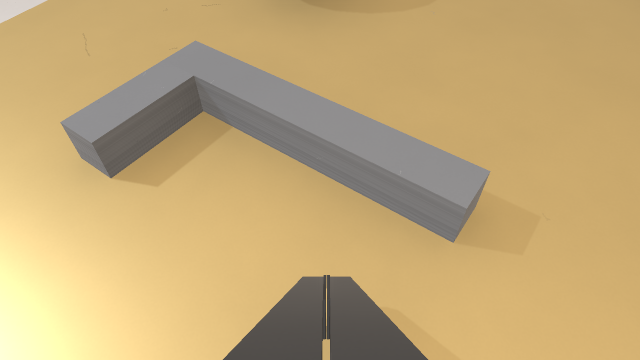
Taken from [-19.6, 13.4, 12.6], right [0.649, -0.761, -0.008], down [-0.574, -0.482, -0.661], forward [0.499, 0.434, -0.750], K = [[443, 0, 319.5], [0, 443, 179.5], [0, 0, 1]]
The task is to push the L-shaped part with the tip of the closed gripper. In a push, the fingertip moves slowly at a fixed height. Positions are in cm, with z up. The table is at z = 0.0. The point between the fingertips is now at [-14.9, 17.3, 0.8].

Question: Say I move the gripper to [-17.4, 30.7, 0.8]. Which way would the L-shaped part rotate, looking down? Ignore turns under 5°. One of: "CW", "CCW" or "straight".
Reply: straight

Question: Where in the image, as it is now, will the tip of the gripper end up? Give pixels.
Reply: [24, 133]
